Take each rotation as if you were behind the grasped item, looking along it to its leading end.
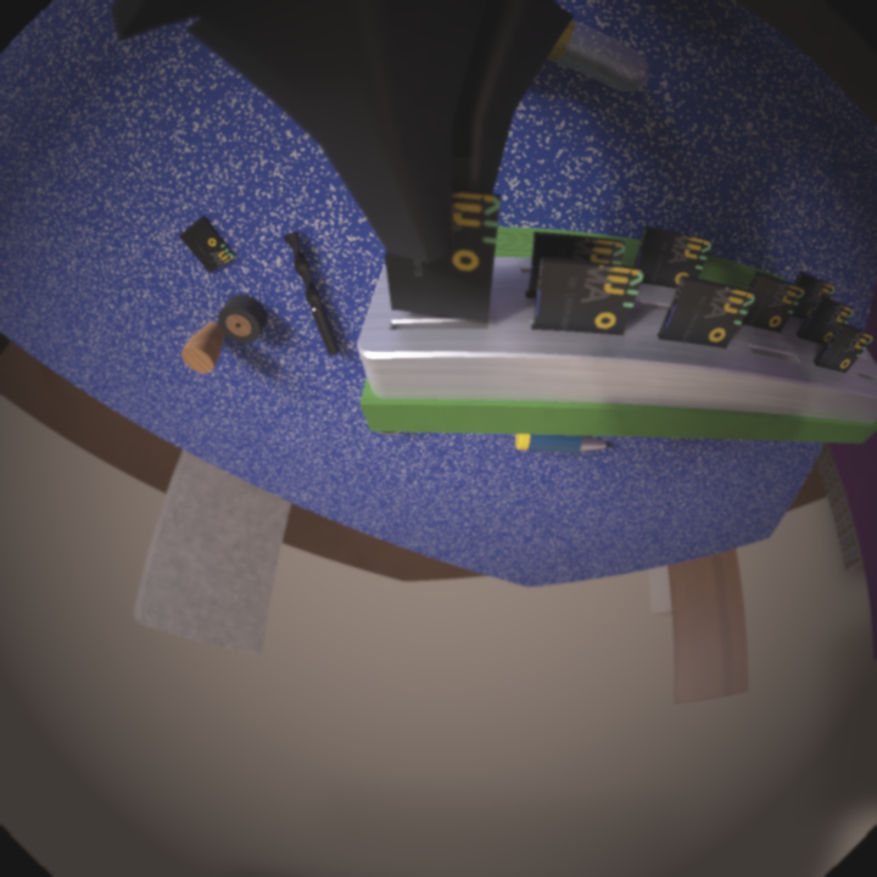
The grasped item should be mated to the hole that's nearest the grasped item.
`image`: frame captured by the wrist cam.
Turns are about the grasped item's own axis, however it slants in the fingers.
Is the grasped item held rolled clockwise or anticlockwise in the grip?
anticlockwise
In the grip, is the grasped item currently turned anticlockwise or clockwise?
anticlockwise
